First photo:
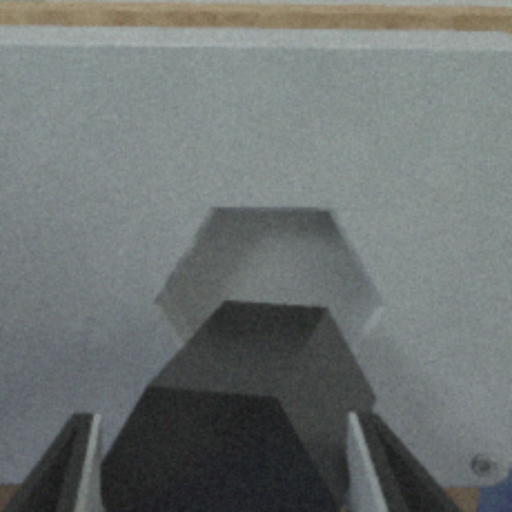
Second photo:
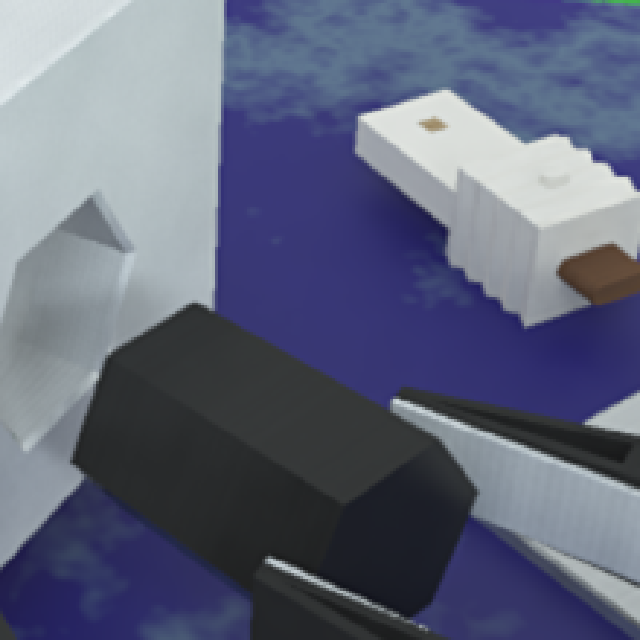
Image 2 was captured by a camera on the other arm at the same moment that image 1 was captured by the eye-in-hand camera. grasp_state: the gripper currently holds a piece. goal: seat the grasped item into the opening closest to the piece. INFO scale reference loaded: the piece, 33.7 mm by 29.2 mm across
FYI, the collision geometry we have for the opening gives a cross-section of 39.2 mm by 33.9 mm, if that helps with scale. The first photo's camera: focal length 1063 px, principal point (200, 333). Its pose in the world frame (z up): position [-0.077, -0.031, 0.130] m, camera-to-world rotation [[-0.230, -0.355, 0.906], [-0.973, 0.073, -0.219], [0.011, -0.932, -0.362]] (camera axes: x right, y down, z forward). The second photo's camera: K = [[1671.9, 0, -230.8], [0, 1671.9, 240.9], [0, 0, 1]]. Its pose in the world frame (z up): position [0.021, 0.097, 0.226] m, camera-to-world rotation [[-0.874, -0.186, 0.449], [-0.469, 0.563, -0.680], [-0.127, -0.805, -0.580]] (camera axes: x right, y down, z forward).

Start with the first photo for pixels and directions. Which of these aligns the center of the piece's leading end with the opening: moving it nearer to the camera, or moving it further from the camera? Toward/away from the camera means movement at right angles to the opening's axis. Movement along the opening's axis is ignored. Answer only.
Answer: Nearer

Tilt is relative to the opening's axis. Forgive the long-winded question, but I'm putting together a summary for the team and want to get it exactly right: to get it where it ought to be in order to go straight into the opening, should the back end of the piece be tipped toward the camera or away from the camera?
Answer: Away

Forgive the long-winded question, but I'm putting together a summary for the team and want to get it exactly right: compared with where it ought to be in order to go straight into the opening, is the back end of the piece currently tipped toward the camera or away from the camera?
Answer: Toward

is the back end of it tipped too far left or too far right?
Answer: left

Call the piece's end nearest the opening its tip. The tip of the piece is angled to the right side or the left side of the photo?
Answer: It is angled to the right side.
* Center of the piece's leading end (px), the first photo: (274, 388)
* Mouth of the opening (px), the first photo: (269, 306)
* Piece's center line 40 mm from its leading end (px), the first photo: (214, 491)
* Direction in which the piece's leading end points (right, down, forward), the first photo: [0.26, -0.29, 0.92]
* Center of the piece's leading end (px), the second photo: (157, 406)
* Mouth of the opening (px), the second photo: (61, 323)
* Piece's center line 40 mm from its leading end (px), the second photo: (380, 550)
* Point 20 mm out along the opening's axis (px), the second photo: (182, 371)
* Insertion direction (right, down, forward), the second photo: [-0.75, -0.31, 0.59]
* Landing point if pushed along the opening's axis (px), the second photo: (63, 367)
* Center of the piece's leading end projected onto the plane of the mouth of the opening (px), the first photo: (267, 351)

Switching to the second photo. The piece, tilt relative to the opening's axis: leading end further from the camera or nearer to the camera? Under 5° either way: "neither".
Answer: Further

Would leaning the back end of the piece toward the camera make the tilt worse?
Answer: Yes

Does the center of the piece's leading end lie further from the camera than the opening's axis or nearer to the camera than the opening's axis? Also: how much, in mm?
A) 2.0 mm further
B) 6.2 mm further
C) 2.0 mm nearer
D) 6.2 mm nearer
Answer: B

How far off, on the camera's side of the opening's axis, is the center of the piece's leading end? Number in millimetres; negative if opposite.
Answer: -6.2
